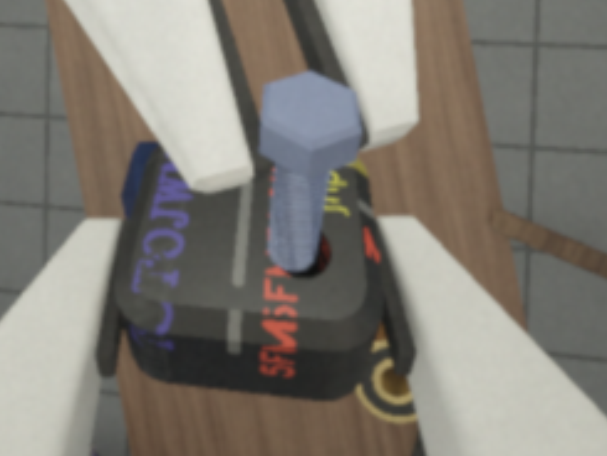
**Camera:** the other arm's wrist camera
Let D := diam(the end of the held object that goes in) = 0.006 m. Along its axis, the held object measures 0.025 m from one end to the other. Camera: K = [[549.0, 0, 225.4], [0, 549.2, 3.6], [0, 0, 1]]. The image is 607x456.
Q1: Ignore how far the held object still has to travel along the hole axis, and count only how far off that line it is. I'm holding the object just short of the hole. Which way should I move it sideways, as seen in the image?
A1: Right.

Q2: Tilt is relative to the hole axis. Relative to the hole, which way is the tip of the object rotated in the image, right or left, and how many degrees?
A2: Left, 1.8 degrees

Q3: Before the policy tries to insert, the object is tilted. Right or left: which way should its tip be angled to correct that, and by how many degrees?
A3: Right, 1.8 degrees

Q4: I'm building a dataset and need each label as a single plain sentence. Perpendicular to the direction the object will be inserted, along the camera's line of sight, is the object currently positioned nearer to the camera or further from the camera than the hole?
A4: It is positioned nearer to the camera.

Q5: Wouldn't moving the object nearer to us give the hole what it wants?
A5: No
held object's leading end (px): (291, 249)
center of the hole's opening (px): (301, 249)
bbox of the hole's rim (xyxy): [271, 223, 331, 279]
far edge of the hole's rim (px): (303, 223)
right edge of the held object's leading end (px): (315, 253)
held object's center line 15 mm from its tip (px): (302, 168)
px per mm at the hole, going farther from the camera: 7.5
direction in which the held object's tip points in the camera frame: [-0.01, 0.83, 0.56]
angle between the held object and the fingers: 62.3°
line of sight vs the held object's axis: 32.4°
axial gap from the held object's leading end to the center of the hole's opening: 1.4 mm
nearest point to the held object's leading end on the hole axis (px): (302, 243)
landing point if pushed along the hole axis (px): (291, 255)
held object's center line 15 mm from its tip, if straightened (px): (297, 169)
